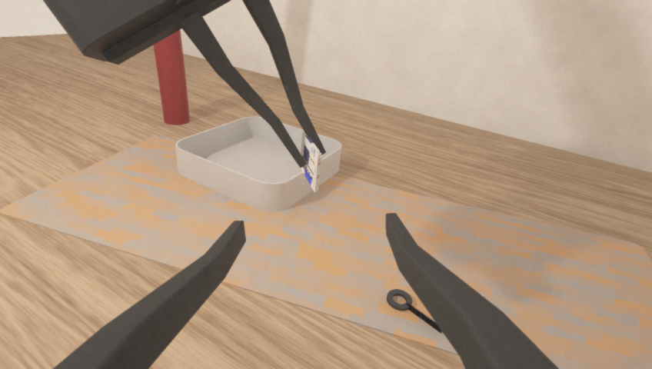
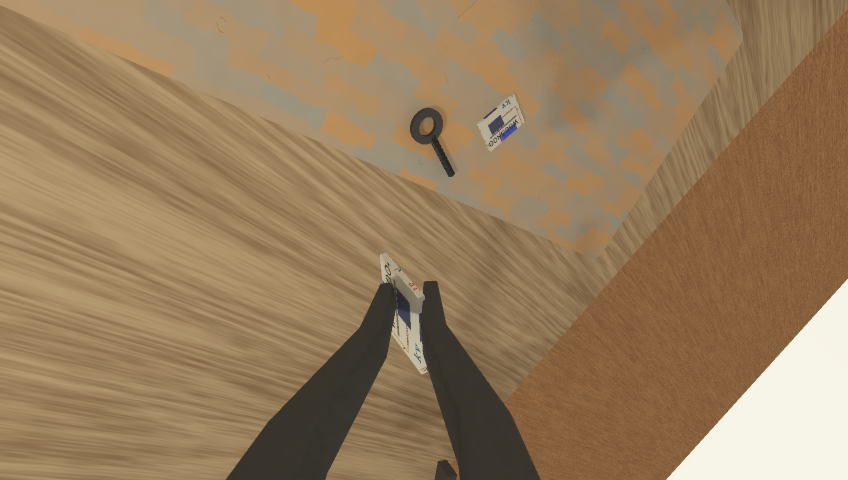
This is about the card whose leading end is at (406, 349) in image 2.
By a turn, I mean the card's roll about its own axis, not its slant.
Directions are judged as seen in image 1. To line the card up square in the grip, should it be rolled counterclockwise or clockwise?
Counterclockwise
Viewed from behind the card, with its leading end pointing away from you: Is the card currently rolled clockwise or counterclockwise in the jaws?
Counterclockwise
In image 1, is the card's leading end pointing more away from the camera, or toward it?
Toward
